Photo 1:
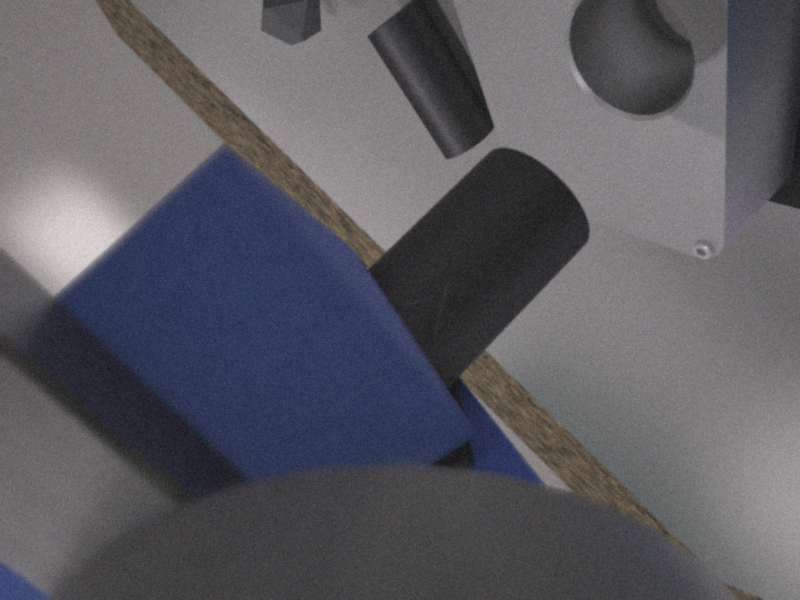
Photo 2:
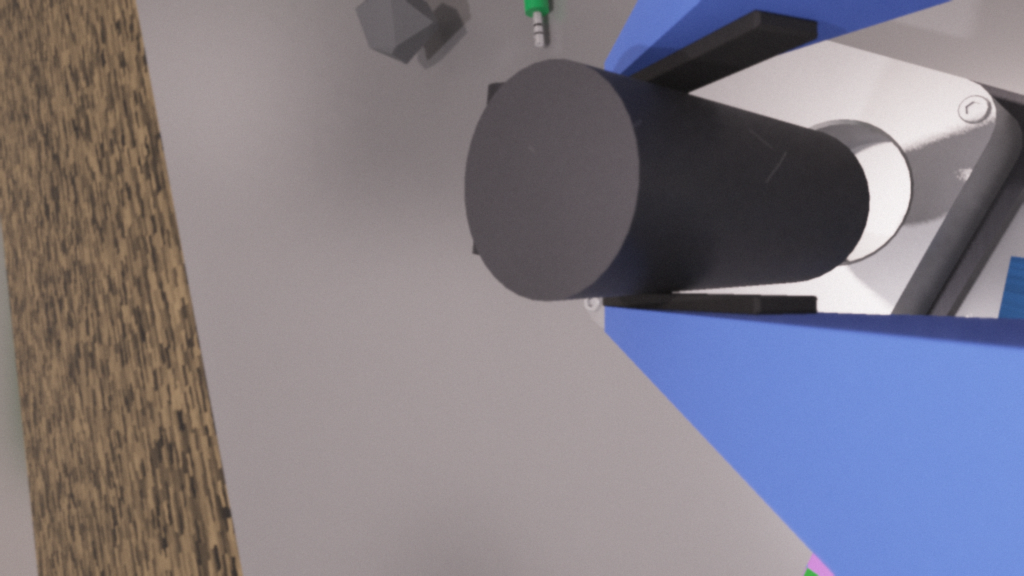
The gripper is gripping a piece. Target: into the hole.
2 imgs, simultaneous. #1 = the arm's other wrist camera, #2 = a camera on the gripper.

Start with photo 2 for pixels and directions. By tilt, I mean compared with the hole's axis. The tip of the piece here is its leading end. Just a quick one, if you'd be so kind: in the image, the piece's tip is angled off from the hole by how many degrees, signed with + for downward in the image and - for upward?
-2°

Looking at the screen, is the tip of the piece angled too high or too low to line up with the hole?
Too high

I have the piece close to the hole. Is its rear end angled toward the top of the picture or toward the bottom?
Bottom

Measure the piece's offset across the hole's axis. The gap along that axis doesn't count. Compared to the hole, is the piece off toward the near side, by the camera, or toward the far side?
Toward the near side, 11 mm.

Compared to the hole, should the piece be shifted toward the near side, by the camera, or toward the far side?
Toward the far side, 11 mm.

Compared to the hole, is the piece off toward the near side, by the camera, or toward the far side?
Toward the near side, 11 mm.

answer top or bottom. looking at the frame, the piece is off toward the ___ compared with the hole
bottom

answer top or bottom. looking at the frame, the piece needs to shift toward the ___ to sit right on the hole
top

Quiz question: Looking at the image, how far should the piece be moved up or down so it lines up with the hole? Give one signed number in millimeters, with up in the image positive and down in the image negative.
+5 mm
